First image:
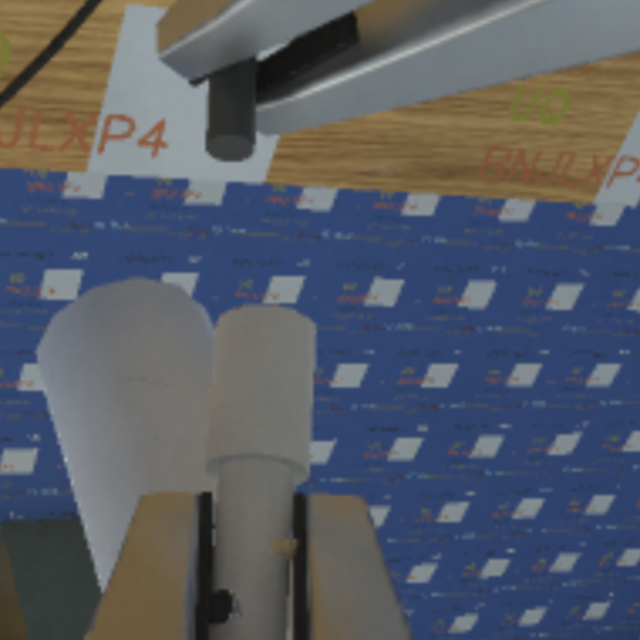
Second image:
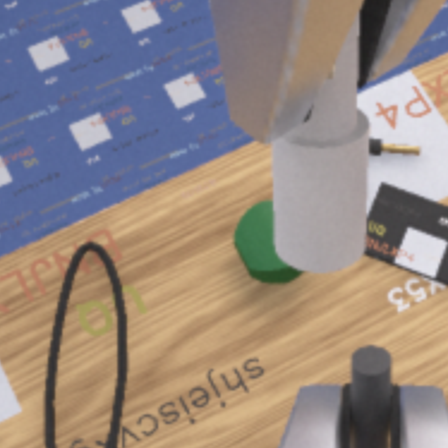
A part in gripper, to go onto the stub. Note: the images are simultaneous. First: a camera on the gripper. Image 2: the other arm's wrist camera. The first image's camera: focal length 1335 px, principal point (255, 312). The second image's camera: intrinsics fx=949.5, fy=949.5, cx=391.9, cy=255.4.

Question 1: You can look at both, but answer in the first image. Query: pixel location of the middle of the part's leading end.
(266, 325)
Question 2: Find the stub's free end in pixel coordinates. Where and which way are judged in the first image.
(230, 148)
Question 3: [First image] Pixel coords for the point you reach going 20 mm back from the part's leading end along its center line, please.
(255, 495)
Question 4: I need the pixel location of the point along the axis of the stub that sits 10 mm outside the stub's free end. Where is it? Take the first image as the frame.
(227, 223)
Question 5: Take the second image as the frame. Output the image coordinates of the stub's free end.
(371, 359)
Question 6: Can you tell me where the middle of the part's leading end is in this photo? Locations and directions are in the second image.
(320, 246)
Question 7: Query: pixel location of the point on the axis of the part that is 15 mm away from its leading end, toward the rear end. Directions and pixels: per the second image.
(320, 140)
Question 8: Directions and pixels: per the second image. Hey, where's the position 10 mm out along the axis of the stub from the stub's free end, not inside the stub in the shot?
(371, 305)
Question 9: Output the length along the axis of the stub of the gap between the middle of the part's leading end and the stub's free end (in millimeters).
20.4
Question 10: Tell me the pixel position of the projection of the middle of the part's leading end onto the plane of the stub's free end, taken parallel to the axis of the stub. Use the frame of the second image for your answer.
(324, 363)
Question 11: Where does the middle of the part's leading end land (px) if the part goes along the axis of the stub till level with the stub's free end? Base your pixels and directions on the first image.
(269, 171)
